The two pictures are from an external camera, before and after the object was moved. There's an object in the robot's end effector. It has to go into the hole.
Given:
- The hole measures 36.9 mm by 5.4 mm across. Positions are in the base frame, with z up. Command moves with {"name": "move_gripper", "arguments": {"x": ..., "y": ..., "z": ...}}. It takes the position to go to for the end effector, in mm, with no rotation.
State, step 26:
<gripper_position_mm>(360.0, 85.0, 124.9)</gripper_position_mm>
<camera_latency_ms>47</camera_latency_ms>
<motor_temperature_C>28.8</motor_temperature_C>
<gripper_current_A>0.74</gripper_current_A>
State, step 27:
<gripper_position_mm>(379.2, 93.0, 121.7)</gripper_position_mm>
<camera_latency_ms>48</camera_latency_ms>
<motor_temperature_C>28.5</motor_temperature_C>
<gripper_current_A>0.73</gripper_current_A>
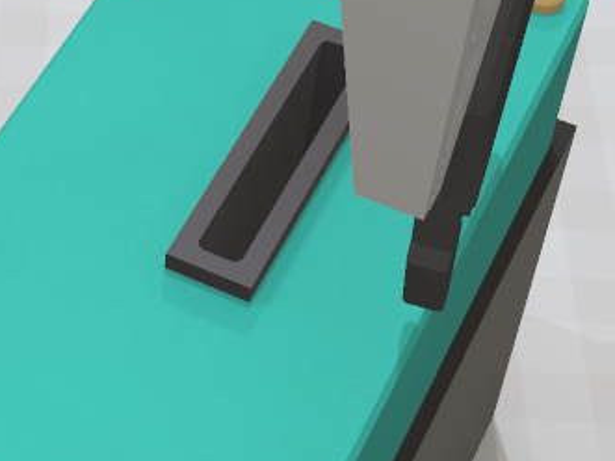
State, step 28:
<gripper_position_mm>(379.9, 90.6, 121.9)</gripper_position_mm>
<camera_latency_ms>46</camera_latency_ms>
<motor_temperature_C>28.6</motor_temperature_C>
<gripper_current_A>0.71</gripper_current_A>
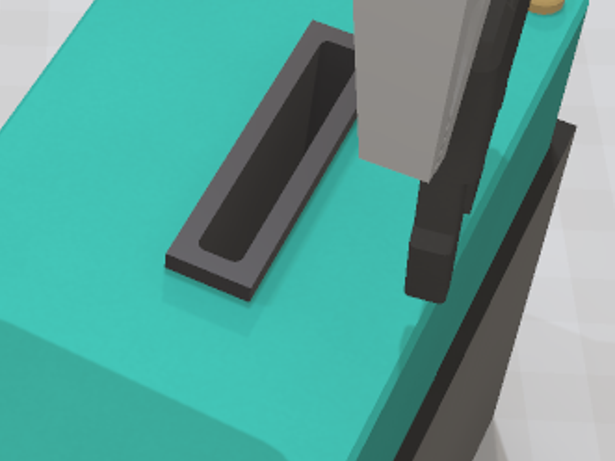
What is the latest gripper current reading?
0.71 A
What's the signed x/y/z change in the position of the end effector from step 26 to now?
(19.9, 5.6, -3.0)
